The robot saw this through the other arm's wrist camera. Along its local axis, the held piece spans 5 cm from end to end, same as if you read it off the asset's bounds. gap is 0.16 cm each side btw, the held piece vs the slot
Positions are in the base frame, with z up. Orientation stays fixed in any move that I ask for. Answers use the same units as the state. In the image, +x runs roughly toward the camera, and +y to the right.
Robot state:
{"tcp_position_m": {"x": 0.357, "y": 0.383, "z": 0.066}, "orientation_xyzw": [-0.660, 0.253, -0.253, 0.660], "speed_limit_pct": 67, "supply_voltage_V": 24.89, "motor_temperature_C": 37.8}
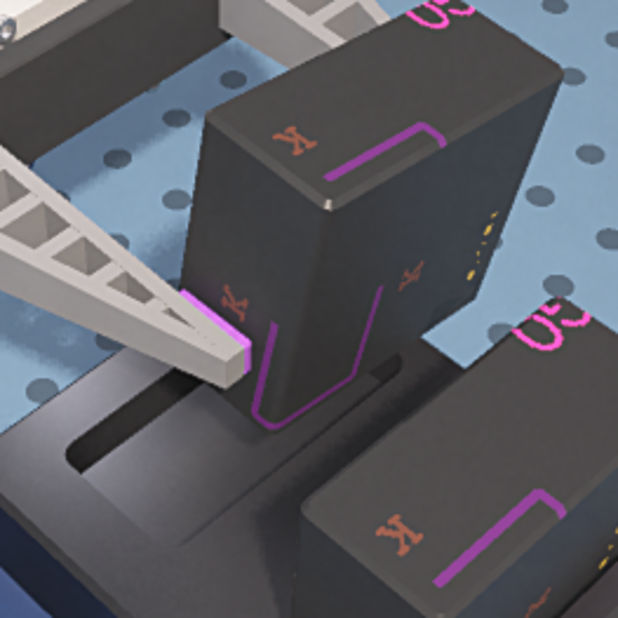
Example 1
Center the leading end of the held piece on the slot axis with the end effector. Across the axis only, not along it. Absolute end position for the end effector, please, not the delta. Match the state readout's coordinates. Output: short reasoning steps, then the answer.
Now at {"x": 0.357, "y": 0.383, "z": 0.066}
Move by {"x": 0.016, "y": -0.015, "z": 0.000}
x: 0.357 + 0.016 = 0.373
y: 0.383 - 0.015 = 0.368
z: 0.066 + 0.000 = 0.066
Answer: {"x": 0.373, "y": 0.368, "z": 0.066}
